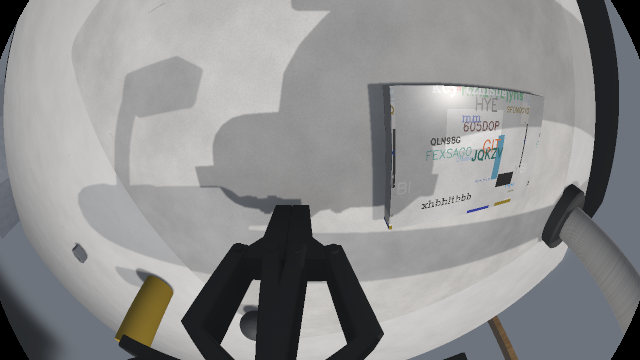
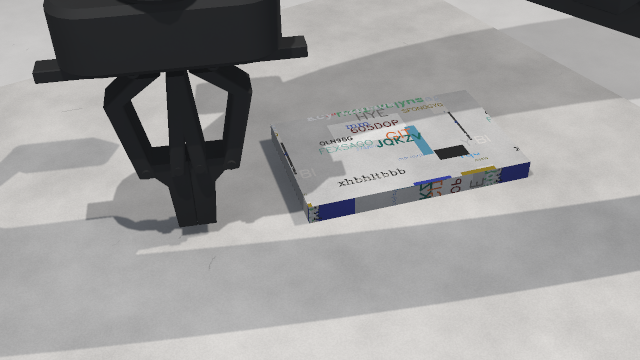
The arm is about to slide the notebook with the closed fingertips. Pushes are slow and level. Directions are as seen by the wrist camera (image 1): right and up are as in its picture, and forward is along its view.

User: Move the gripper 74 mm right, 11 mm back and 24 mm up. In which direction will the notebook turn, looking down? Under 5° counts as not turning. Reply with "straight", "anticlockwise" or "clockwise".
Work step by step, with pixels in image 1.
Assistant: The push goes from [293, 216] to [424, 173].
In image 1, it goes mostly right.
The center of mass is at [479, 153].
The push's line passes through the center of mass.
Pushing right, through the center of mass, slides it with almost no turn.
Answer: straight

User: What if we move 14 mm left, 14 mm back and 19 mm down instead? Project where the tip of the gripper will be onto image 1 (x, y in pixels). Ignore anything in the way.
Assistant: [264, 254]

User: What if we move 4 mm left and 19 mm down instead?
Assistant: [286, 247]

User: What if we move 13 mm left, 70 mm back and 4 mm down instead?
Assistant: [219, 270]
